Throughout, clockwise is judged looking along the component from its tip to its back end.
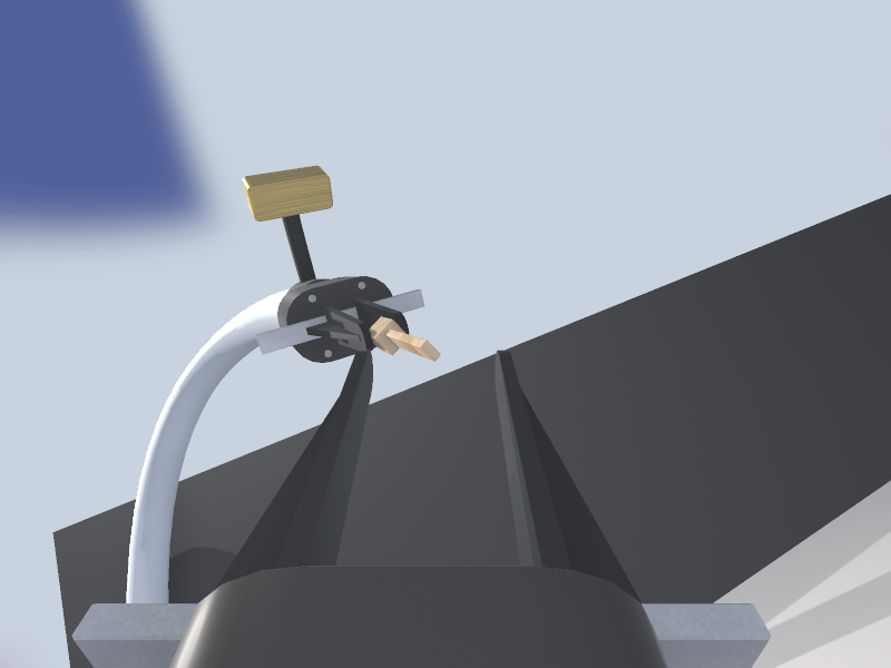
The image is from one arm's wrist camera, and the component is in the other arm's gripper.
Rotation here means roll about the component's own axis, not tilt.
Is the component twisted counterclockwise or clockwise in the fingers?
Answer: counterclockwise
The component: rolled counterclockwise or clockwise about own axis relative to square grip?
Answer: counterclockwise
